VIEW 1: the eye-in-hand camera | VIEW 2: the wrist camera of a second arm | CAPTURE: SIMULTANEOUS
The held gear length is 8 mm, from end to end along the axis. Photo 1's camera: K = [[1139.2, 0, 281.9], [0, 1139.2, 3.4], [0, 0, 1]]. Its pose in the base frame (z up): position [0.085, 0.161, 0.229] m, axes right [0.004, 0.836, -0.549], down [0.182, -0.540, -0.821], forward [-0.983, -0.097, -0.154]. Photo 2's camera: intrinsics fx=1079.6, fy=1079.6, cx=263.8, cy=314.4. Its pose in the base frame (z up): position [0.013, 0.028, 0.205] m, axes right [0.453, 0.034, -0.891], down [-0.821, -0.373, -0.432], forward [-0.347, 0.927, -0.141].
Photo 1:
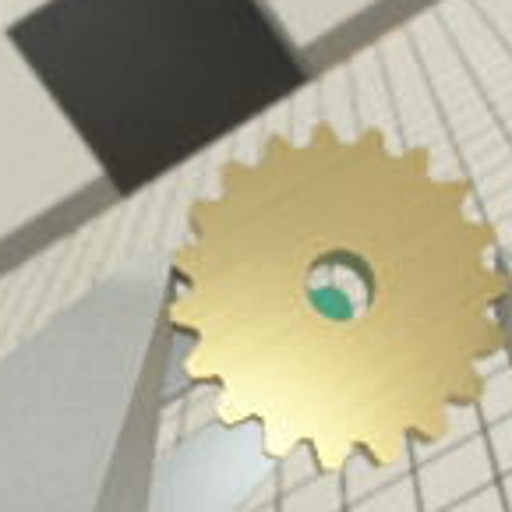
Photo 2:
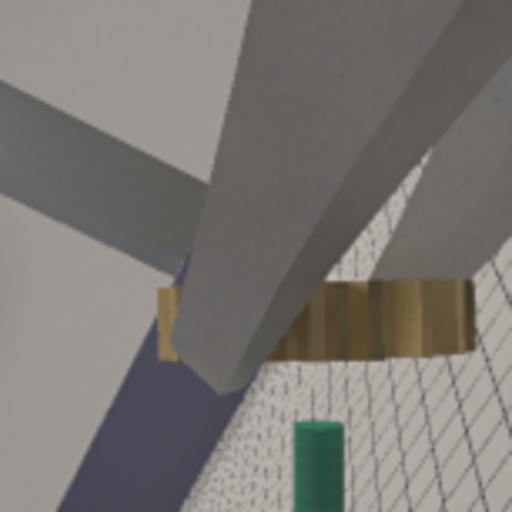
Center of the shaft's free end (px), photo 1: (327, 311)
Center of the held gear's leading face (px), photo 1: (333, 298)
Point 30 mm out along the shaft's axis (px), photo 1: (344, 270)
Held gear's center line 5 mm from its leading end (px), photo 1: (338, 289)
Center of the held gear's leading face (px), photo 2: (316, 353)
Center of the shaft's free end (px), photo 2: (318, 424)
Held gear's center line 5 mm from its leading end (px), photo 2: (315, 307)
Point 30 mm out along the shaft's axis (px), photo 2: (319, 149)
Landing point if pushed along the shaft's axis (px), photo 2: (316, 423)
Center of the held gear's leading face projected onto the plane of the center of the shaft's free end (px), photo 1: (329, 307)

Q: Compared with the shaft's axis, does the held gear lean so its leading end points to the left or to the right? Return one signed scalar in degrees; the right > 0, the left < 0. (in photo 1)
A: -2.2

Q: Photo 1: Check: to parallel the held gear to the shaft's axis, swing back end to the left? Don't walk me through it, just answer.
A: Yes

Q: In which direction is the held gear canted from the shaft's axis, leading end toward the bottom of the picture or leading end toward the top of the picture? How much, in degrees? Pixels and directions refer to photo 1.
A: Down, 3.1 deg

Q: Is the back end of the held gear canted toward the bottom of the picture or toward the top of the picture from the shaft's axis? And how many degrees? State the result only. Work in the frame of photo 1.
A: Up, 3.1 deg

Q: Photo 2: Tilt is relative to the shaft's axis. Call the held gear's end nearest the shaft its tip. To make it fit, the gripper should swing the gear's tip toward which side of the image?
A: Left

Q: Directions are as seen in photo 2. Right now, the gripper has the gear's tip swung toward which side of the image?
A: Right
